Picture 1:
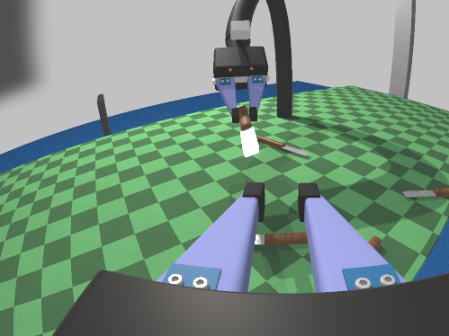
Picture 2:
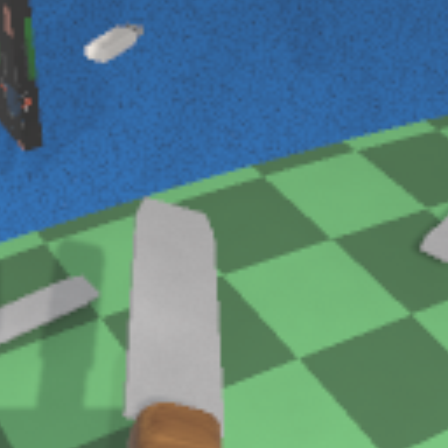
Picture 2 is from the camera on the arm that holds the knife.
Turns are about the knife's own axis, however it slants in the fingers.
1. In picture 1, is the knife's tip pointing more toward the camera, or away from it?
toward
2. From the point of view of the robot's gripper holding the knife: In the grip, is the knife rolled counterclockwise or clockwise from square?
clockwise
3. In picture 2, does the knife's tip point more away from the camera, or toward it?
away
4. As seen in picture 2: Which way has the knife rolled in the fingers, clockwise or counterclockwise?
clockwise
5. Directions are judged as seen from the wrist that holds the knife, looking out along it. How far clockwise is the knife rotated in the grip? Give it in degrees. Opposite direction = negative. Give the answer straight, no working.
19
